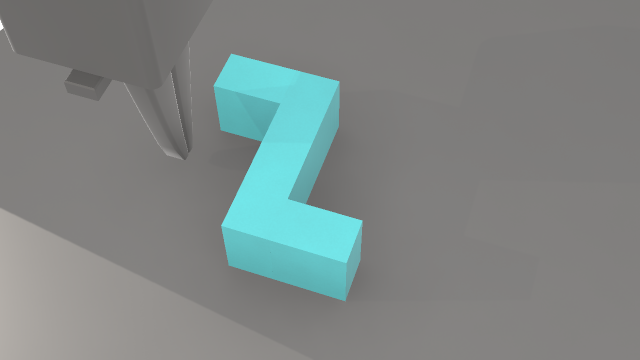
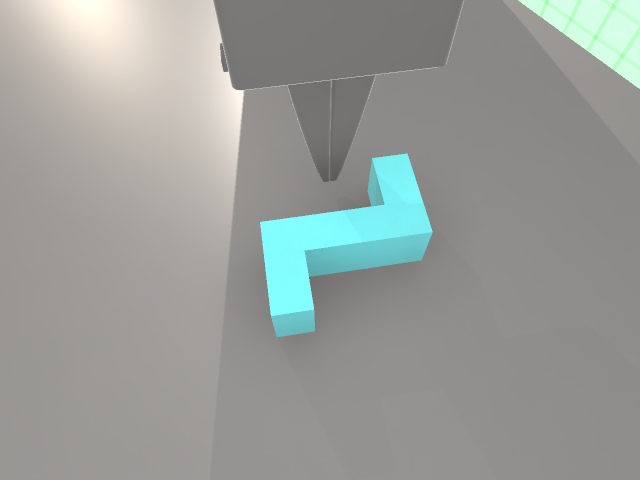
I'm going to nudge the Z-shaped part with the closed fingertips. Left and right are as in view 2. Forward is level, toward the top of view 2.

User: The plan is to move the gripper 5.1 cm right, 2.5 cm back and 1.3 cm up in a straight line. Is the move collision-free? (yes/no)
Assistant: no
